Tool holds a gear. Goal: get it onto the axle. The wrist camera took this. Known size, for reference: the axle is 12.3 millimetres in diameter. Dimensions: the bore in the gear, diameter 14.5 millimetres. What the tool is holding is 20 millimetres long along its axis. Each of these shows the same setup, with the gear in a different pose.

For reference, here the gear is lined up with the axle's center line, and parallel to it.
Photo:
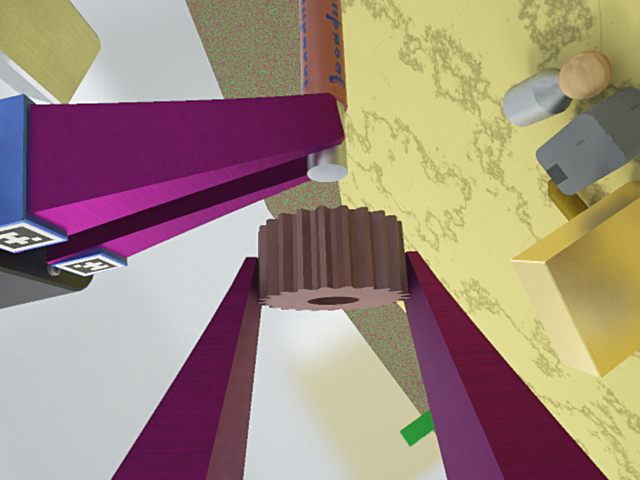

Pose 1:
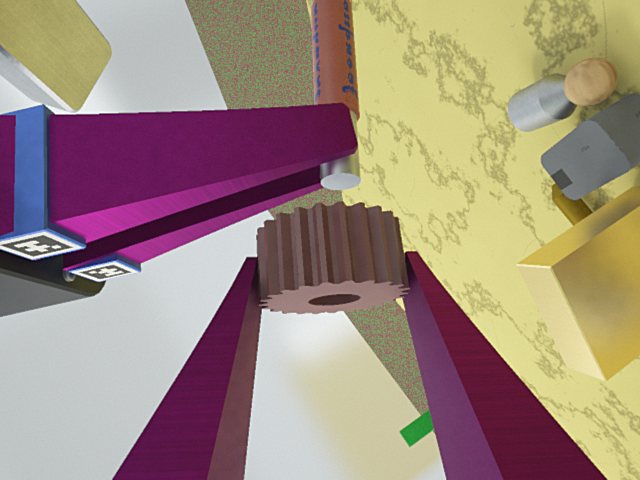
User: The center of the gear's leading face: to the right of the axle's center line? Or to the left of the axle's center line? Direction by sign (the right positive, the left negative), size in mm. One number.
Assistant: -4.6
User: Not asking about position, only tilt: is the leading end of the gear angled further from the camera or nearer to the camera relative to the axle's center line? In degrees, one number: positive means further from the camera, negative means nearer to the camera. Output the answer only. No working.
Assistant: +3
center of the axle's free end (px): [340, 182]

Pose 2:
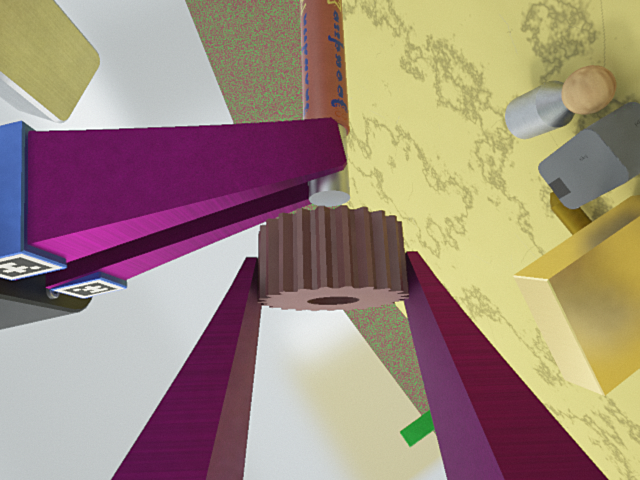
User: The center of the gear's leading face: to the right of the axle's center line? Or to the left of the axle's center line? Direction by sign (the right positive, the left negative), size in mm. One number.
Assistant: -0.2
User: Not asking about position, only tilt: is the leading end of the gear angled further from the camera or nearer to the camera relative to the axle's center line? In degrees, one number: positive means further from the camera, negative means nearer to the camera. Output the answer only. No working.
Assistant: 0
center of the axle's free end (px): [329, 198]

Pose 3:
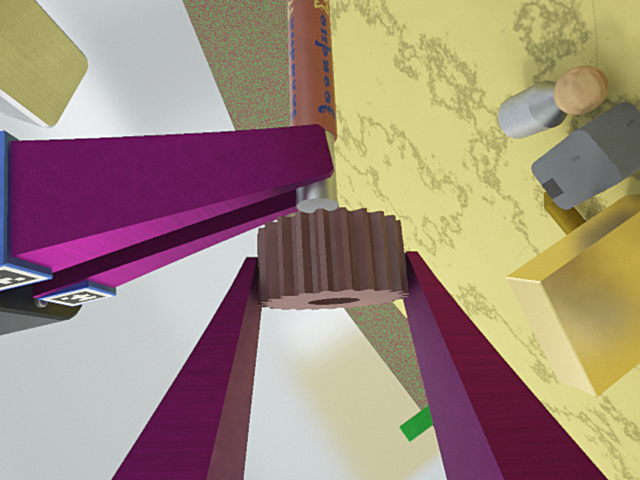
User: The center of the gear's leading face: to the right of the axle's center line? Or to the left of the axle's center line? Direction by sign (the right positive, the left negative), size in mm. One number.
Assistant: +3.1
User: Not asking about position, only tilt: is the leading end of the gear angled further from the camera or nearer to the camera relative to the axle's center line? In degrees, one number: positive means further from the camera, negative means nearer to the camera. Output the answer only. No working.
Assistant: -1
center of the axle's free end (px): [317, 206]
